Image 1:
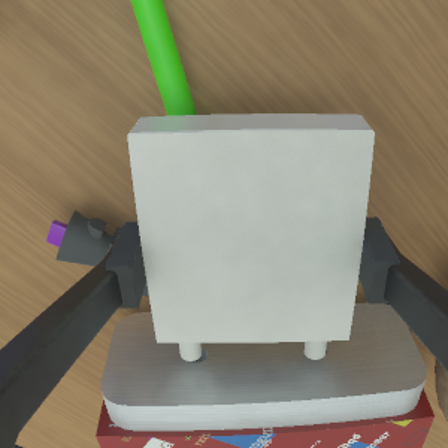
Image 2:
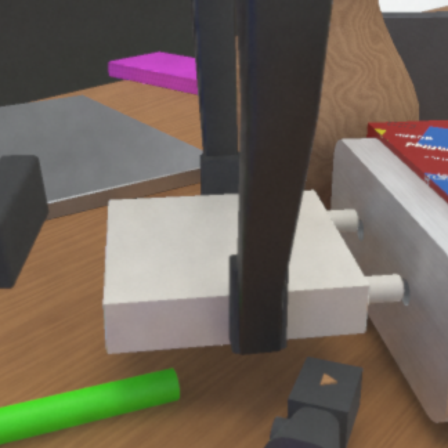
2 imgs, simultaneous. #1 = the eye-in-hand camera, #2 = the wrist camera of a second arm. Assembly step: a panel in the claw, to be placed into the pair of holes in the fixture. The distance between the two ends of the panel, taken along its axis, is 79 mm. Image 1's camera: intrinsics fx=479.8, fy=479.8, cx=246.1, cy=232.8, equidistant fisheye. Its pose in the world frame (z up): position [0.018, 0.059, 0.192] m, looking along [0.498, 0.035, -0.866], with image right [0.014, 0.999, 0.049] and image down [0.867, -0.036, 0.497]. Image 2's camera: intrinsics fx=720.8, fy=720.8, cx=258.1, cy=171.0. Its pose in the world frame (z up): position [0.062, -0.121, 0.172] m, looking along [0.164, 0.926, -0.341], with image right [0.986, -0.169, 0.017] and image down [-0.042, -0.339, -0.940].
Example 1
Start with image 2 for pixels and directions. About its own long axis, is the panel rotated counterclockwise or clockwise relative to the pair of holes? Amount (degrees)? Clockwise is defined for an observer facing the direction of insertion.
clockwise, 3 degrees

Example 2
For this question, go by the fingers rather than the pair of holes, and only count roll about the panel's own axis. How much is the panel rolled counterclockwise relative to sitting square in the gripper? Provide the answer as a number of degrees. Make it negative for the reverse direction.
0

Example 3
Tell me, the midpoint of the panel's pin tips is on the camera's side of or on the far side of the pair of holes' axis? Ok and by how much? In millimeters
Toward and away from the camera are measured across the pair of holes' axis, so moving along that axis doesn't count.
camera's side, 3 mm

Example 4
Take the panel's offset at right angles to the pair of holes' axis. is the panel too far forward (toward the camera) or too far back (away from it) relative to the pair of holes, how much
too far forward, 3 mm

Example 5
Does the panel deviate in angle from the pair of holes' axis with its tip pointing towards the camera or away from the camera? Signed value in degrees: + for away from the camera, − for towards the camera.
0

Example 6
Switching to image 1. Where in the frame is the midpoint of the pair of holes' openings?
[257, 352]

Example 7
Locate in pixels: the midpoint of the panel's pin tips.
[253, 354]

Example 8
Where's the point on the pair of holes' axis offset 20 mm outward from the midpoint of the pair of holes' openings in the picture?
[257, 307]

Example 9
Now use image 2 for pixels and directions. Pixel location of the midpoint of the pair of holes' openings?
[380, 258]

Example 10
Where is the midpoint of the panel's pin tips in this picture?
[376, 251]

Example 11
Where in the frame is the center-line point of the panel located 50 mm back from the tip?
[209, 261]

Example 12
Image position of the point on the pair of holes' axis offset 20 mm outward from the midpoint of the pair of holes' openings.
[316, 262]

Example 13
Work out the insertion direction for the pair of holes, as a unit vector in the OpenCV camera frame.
[0.99, -0.04, 0.16]

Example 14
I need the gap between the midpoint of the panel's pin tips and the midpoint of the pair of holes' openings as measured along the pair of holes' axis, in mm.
2 mm

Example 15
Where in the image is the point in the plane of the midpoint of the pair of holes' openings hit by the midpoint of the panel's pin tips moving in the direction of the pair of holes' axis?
[383, 250]

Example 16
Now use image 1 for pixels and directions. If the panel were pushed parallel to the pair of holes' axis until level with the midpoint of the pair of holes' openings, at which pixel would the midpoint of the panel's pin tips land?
[253, 359]

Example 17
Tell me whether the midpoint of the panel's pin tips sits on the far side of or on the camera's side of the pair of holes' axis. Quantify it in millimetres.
camera's side, 4 mm

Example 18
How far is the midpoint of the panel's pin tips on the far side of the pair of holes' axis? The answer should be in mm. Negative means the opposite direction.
-4
